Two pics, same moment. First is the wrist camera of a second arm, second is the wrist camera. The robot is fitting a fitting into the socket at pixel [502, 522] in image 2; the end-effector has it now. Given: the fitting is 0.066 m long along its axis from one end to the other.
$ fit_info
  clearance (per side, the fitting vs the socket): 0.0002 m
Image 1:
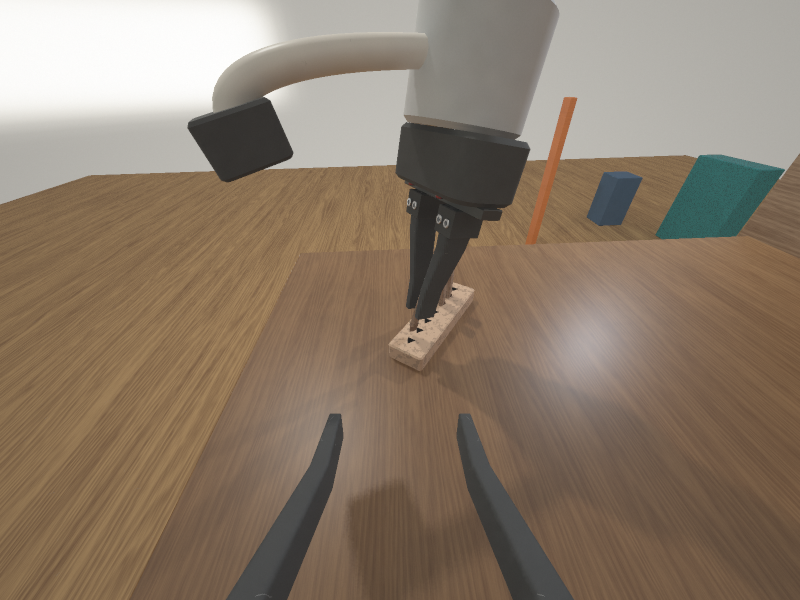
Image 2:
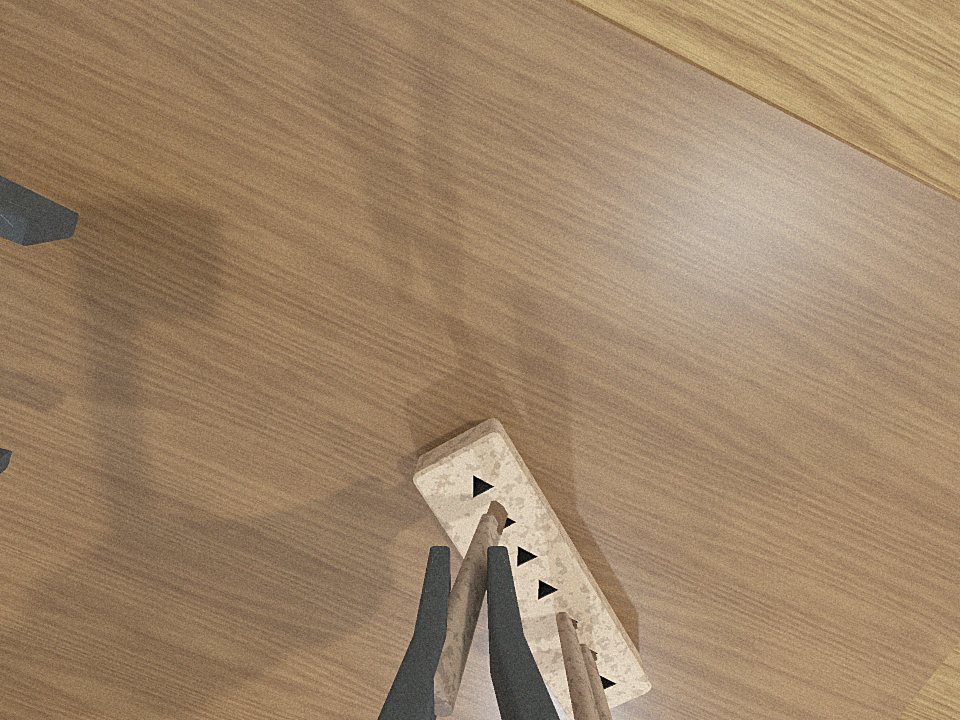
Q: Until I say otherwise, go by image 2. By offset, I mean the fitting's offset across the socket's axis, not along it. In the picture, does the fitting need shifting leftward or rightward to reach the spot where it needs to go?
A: It needs shifting rightward.
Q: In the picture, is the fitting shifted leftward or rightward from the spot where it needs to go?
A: It's shifted leftward.
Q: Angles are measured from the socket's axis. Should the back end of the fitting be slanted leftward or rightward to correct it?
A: It should be slanted rightward.
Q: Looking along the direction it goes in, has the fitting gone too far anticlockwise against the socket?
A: No
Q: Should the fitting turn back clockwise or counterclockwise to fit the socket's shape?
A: counterclockwise
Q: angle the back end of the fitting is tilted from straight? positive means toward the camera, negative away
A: -6°
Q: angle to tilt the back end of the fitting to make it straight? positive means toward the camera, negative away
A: +6°
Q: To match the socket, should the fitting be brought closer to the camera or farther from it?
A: Farther
